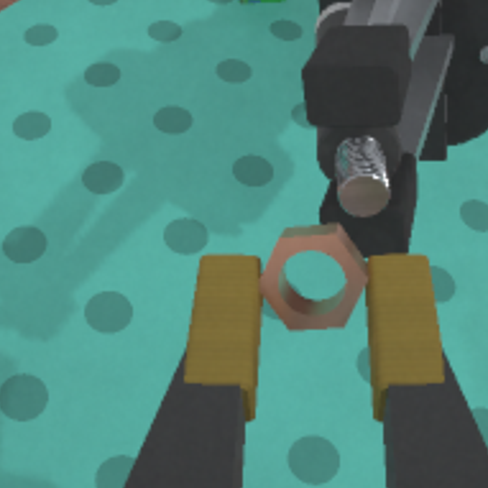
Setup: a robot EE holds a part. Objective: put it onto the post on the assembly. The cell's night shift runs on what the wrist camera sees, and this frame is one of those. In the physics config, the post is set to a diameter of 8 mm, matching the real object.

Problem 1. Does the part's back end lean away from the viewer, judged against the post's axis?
no
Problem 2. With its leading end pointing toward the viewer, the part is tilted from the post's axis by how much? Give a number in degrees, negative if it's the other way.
-23
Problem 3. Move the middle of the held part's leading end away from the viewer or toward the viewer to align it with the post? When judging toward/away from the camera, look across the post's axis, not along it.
toward
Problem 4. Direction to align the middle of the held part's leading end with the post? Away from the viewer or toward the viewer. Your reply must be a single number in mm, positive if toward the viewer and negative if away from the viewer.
+4.2
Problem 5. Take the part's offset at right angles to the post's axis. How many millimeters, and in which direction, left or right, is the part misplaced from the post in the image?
7.4 mm, left
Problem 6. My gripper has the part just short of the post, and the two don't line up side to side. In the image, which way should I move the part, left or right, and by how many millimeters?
Right, 7.4 mm
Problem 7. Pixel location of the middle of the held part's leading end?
(316, 269)
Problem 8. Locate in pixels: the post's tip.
(364, 196)
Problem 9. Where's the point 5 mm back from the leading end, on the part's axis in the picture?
(313, 279)
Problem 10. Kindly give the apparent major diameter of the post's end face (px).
51 px
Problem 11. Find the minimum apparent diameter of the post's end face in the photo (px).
43 px
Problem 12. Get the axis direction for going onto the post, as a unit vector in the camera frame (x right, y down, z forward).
[0.00, -0.50, 0.87]
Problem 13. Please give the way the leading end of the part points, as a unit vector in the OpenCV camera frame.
[0.10, -0.13, 0.99]
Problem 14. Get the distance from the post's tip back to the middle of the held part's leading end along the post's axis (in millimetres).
11.6 mm
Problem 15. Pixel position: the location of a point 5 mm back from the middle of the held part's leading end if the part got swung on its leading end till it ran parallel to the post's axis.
(316, 292)
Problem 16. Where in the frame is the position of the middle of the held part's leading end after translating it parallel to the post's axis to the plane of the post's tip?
(316, 222)
